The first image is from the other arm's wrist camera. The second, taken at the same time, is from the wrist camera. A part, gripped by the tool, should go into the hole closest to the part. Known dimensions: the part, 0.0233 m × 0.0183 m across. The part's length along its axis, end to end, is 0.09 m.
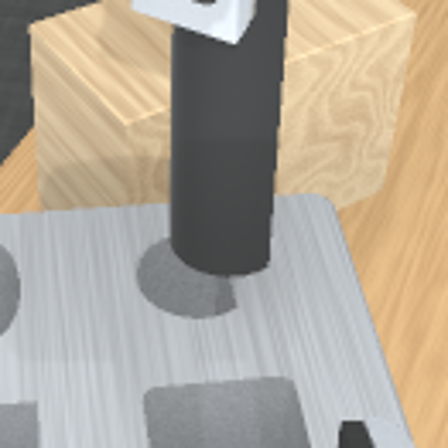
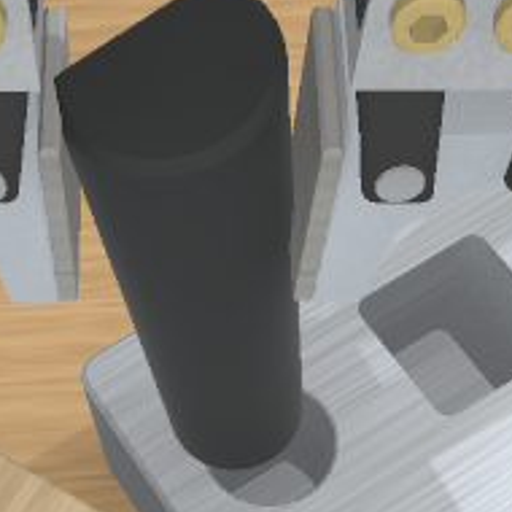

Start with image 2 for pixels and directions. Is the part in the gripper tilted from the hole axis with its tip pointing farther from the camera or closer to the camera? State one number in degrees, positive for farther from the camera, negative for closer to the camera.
3

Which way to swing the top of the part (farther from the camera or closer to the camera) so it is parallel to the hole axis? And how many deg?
3 degrees farther

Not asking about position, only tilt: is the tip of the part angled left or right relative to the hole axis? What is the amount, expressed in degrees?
4 degrees right

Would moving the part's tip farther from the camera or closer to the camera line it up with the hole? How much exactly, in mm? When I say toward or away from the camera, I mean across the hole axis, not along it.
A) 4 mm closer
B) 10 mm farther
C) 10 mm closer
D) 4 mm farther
A
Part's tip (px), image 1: (226, 243)
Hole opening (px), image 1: (195, 272)
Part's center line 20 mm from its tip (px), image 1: (230, 163)
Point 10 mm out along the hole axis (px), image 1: (197, 237)
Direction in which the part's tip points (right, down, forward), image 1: [-0.02, 0.81, 0.58]
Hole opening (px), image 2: (269, 441)
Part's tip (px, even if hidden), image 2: (236, 409)
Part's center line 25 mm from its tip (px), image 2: (223, 349)
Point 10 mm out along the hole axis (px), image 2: (270, 418)
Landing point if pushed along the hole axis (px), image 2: (236, 421)
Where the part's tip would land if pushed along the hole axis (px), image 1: (225, 260)
